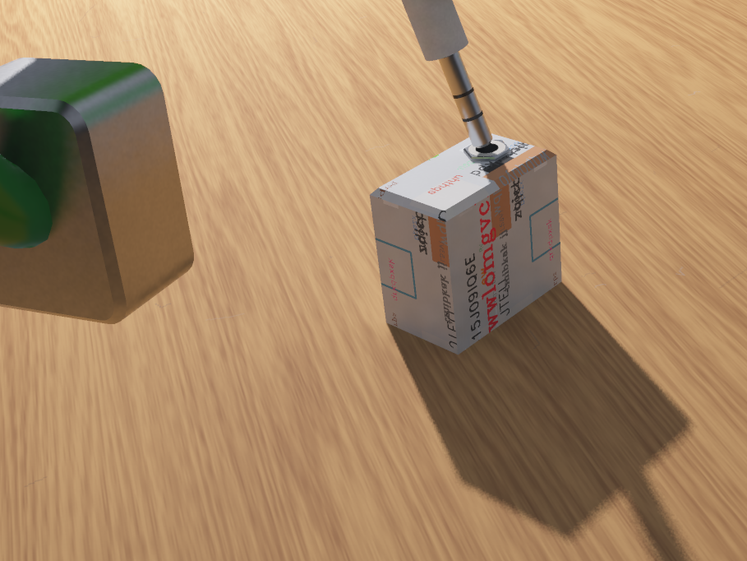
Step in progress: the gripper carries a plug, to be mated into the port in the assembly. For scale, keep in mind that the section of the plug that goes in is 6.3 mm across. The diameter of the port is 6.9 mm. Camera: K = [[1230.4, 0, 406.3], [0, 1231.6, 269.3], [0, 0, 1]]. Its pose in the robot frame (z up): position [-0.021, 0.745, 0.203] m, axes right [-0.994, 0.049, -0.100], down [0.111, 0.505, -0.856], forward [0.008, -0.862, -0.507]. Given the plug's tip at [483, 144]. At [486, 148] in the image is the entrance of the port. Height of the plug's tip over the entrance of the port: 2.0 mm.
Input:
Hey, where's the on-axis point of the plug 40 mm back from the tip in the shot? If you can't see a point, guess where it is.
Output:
[434, 18]

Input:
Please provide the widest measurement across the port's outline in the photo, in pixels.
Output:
23 px

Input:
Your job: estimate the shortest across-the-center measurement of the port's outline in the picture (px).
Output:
10 px

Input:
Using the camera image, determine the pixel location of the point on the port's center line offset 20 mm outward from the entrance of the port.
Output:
[482, 85]

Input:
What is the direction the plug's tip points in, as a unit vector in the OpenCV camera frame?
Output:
[0.37, 0.85, 0.37]

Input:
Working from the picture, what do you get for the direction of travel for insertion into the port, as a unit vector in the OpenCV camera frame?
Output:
[0.10, 0.86, 0.51]

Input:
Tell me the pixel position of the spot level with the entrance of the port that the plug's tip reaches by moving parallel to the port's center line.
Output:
[484, 150]

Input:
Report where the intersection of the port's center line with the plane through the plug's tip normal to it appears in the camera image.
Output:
[486, 142]

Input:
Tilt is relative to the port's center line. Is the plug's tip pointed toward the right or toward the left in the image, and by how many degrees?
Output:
Toward the right, 16.4°

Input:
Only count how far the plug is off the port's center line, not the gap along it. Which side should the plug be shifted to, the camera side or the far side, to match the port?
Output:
The far side, 1.6 mm.

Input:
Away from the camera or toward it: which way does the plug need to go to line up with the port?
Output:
away

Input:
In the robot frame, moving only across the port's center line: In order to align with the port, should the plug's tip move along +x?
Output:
No

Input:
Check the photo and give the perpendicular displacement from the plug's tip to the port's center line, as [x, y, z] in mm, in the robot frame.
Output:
[-1.0, -1.5, 0.0]

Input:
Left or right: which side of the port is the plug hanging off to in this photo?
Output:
left

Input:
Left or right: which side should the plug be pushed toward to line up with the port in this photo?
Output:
right

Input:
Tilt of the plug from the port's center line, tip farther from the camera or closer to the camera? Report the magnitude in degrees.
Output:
Closer, 6.6°

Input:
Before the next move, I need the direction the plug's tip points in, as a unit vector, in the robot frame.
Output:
[-0.27, 0.13, -0.95]

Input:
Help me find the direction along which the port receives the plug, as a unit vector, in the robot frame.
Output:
[0.00, 0.00, -1.00]
